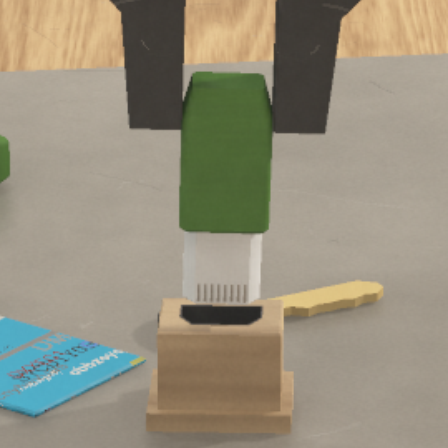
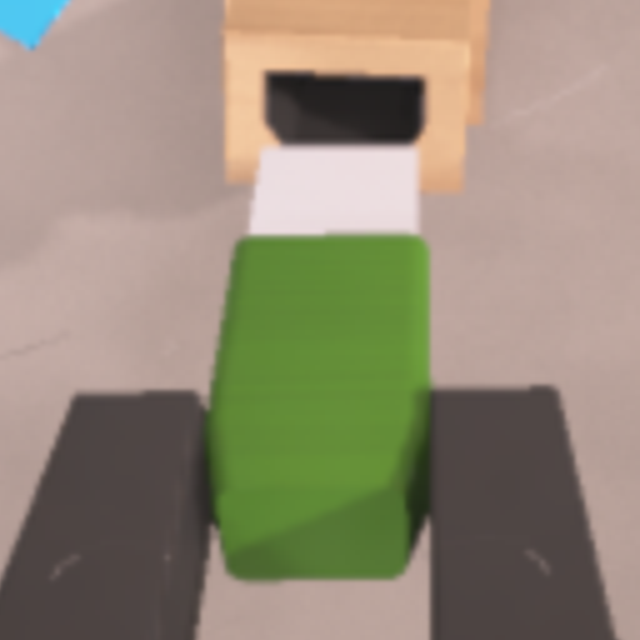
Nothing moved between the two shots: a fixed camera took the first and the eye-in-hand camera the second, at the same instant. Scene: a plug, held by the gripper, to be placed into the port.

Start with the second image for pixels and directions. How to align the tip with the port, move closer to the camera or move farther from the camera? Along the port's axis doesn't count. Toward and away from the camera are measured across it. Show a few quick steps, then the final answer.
The second image: tip at (341, 184), port at (344, 116)
The first image: tip at (221, 296), port at (221, 315)
Let g be the gap along the axis, d the offset away from the second image's camera, and s the offset to the right in the second image
s ≈ 0.6 mm
In the second image it looks 6.2 mm out along the axis: 0.56 g + 0.83 d = 6.2
In the first image it looks 3.6 mm out along the axis: 0.93 g - 0.37 d - 0.05 s = 3.6
Solving: g = 5.4 mm, d = 3.8 mm
Final answer: Closer
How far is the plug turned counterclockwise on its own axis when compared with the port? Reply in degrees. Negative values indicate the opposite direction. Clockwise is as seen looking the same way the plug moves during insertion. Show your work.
Across its tip, its midline runs from (265, 185) to (418, 183)
Matched to the port, that would run from (265, 181) to (418, 186)
So it's rolled about 3° counterclockwise
Final answer: 3
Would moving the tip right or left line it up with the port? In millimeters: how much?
Left, 0.6 mm
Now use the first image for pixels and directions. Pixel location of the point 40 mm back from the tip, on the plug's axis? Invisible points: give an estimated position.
(228, 90)
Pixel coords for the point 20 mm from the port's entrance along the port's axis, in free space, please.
(221, 214)
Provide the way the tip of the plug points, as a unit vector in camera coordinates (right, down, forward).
[-0.05, 0.93, 0.36]
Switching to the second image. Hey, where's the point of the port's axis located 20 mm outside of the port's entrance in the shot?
(326, 249)
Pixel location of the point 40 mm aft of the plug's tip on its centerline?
(315, 515)
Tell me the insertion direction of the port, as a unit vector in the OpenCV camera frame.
[0.03, -0.52, 0.86]
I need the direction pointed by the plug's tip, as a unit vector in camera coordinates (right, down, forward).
[-0.01, -0.52, 0.86]
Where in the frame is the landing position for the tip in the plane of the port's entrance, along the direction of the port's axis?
(346, 150)
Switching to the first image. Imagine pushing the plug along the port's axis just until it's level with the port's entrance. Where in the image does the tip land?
(221, 323)
